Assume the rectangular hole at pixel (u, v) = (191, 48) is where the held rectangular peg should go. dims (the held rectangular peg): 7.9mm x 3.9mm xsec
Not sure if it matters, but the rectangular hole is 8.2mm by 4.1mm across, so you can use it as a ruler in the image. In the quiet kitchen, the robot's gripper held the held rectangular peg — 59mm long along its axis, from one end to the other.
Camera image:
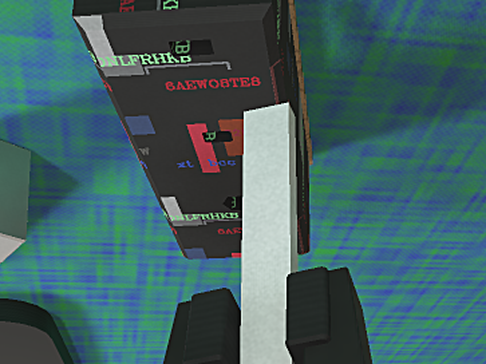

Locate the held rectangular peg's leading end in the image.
(269, 114)
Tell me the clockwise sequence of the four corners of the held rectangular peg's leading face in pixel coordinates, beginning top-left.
(244, 111), (288, 102), (295, 116), (251, 125)
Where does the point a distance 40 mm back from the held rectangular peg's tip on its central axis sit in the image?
(269, 327)
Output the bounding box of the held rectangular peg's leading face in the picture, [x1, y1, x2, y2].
[244, 102, 295, 125]
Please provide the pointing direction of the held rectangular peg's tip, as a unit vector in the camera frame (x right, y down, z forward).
[-0.02, -0.91, 0.42]
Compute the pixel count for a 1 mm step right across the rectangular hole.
5.2
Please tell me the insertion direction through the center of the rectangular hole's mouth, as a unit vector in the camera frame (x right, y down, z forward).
[0.00, -0.92, 0.39]
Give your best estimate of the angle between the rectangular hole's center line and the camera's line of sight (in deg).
49°
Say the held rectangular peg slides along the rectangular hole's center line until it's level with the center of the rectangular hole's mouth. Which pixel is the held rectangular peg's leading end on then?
(271, 11)
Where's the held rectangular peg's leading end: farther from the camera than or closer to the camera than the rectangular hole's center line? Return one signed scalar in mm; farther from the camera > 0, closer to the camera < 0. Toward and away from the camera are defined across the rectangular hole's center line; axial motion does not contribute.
-11.2
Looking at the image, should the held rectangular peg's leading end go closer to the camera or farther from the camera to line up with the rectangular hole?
Farther
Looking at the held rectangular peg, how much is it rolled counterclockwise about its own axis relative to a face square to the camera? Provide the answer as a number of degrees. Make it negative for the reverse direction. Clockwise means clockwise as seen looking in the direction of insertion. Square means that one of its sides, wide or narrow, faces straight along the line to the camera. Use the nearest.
19
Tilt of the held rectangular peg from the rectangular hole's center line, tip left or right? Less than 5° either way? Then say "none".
none
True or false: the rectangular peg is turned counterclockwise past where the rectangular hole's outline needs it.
True
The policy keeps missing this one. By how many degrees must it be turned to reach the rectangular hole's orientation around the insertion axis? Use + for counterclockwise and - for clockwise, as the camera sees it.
-12°
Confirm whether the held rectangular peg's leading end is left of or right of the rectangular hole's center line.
Right
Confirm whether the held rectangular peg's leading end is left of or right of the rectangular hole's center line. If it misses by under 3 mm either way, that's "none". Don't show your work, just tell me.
Right
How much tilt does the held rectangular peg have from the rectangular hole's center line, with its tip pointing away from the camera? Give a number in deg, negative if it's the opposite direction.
2
